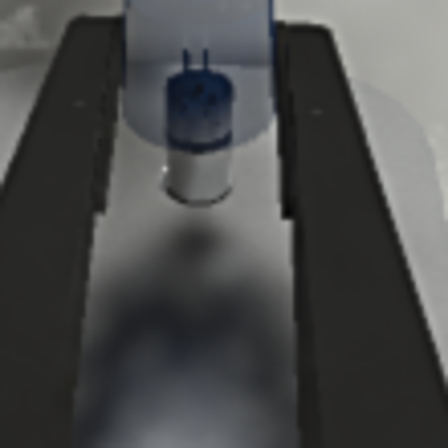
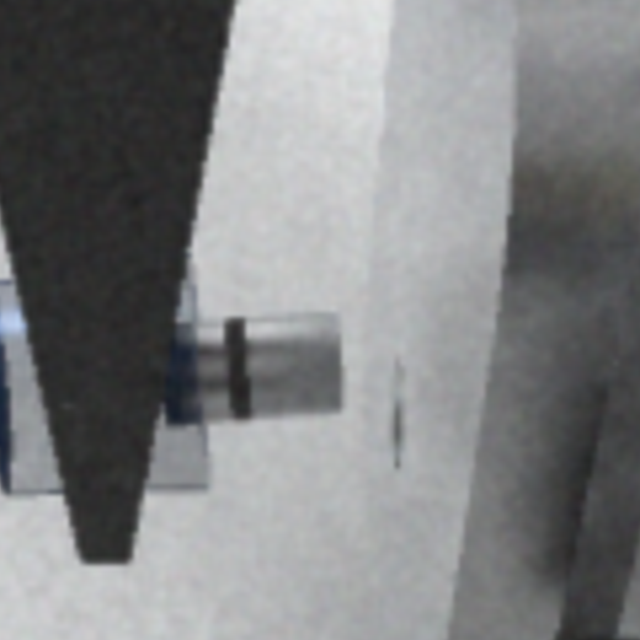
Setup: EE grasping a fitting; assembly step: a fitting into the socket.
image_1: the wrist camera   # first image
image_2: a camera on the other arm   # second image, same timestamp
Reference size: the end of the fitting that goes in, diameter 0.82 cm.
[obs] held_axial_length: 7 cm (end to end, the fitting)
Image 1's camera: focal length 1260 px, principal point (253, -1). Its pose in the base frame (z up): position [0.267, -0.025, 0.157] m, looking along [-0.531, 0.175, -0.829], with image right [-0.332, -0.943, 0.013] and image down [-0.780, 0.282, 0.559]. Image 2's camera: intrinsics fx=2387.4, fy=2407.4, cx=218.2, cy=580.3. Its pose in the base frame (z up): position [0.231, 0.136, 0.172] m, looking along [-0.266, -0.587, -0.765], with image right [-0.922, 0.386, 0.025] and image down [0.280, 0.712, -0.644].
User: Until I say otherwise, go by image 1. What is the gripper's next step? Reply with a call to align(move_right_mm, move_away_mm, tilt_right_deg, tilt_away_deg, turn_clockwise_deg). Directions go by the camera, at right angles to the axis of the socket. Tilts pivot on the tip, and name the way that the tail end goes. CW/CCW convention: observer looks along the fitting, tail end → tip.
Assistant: align(-0.3, 5.9, 2, -6, 0)
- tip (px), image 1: (199, 182)
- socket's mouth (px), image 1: (197, 180)
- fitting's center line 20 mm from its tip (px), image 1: (199, 45)
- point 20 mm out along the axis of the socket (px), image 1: (201, 58)
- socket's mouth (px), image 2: (397, 417)
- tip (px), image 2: (341, 362)
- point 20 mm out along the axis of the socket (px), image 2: (151, 413)
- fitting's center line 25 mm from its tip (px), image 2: (29, 386)
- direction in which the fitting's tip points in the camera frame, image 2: [1.00, -0.08, -0.03]
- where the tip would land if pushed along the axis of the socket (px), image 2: (402, 363)
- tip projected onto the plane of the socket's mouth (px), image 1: (198, 211)
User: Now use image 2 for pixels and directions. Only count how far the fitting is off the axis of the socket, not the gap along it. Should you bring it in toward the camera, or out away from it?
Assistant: Out away from it
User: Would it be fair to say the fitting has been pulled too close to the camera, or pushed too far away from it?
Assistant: pulled
